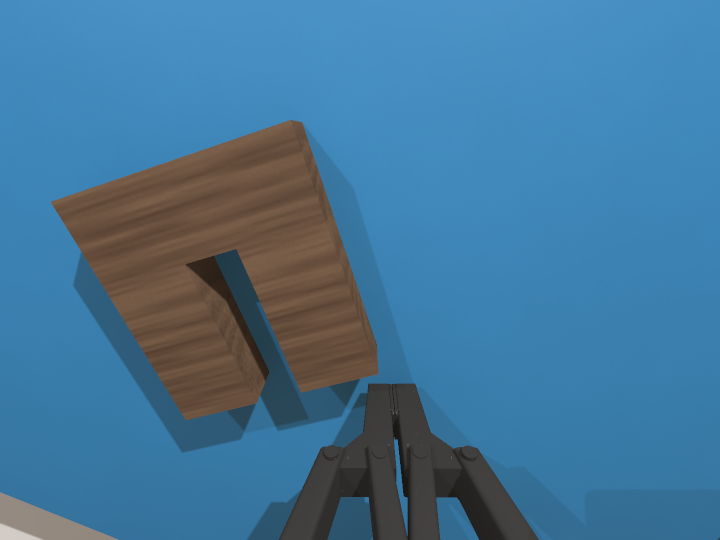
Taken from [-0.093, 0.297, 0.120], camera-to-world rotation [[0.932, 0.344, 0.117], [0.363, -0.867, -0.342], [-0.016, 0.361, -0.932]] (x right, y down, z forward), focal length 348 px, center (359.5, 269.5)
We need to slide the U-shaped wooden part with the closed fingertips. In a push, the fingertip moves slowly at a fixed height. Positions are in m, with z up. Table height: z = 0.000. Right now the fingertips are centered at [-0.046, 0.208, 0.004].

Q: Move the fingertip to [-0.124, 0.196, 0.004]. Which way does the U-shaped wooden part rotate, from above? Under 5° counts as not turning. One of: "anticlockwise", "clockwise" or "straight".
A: clockwise

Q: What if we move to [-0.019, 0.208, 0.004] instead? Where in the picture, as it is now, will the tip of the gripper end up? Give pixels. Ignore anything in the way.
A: [451, 414]
